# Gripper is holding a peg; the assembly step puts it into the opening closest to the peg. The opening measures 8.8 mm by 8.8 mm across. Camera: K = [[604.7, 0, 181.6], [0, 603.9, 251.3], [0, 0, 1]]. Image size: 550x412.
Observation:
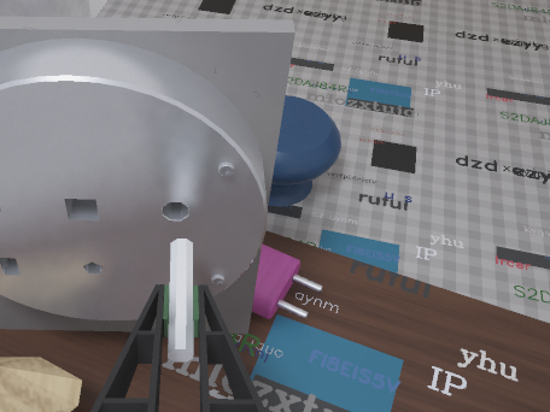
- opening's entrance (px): (175, 211)
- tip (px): (181, 245)
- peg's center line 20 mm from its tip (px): (181, 292)
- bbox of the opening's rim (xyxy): [162, 202, 188, 220]
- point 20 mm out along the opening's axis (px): (173, 256)
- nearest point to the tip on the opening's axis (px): (174, 231)
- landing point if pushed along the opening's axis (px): (182, 226)
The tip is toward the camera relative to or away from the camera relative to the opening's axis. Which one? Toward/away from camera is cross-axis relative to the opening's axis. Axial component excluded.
away
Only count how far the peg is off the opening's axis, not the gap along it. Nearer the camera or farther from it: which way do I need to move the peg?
Nearer the camera.
